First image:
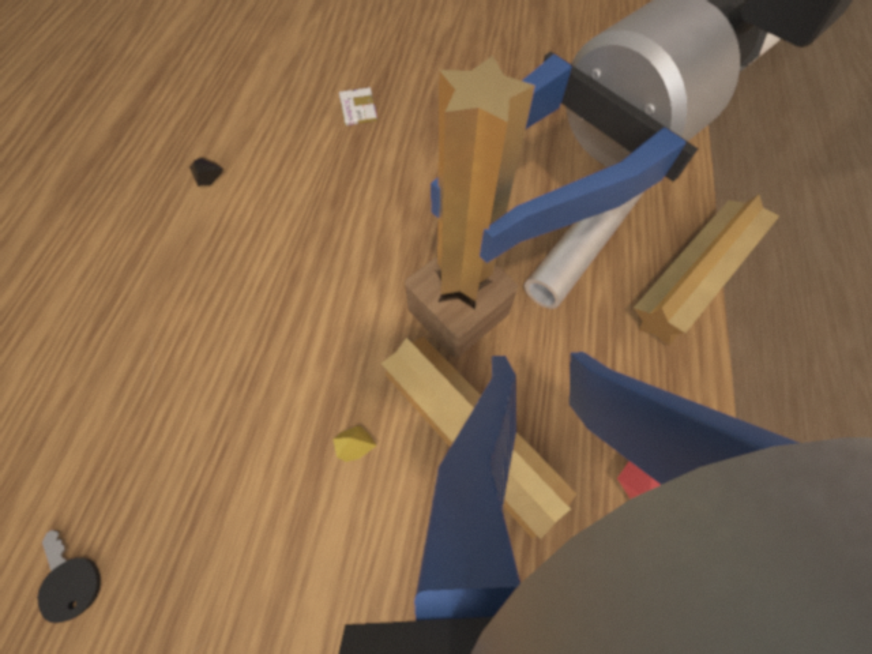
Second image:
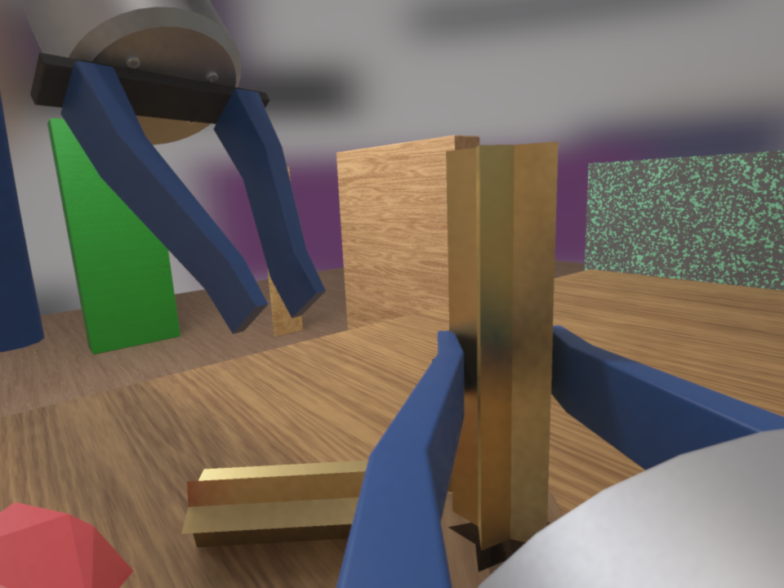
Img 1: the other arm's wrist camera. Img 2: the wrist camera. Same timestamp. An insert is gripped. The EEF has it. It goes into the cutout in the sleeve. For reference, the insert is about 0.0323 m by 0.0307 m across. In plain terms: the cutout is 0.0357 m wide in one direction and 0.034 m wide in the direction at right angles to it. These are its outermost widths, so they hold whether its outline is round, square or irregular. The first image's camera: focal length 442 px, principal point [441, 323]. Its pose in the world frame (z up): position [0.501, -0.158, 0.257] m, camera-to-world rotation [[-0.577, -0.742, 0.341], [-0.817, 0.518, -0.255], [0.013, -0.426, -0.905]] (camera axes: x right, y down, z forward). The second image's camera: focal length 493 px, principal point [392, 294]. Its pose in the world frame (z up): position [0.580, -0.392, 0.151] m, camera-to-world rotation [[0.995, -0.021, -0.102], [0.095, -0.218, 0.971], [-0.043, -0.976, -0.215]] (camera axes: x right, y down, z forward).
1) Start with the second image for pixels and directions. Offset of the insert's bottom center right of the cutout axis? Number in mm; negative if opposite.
0
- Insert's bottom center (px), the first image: [463, 276]
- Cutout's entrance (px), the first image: [461, 283]
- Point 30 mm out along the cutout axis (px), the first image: [464, 254]
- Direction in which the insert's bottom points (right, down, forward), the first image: [-0.01, 0.43, 0.90]
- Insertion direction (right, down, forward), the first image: [-0.01, 0.43, 0.90]
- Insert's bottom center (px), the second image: [503, 519]
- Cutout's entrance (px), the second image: [502, 536]
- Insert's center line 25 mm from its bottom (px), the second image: [503, 450]
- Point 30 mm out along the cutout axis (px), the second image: [503, 455]
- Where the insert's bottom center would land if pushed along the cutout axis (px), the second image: [503, 537]
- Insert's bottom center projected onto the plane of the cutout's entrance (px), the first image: [462, 283]

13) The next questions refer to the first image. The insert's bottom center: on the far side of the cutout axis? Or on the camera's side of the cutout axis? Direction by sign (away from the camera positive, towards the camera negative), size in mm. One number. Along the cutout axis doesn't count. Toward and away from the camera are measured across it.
1

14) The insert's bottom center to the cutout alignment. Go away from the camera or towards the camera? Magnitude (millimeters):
1 mm towards
